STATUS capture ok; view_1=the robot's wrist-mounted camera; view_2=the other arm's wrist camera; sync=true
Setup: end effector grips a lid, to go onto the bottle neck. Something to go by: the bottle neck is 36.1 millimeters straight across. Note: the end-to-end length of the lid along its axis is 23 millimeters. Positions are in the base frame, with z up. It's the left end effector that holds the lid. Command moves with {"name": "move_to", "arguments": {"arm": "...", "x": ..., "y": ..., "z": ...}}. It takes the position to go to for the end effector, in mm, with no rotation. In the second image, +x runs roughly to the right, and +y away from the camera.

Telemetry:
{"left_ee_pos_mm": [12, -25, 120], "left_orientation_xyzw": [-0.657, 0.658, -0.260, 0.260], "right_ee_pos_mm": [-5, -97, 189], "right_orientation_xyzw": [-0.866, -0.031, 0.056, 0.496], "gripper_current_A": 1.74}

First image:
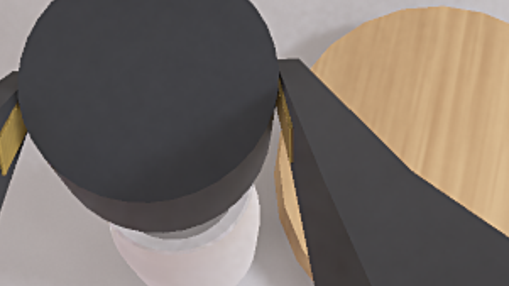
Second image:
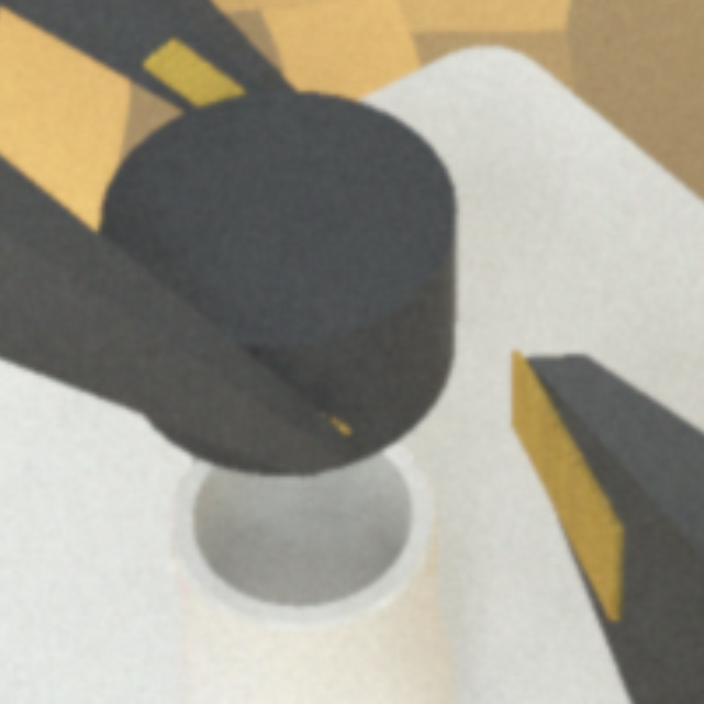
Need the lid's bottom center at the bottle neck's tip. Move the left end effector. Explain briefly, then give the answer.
Now at [12, -25, 120]
Move by [0, 0, -35]
x: 12 + 0 = 12
y: -25 + 0 = -25
z: 120 - 35 = 85
Final answer: {"name": "move_to", "arguments": {"arm": "left", "x": 12, "y": -25, "z": 85}}
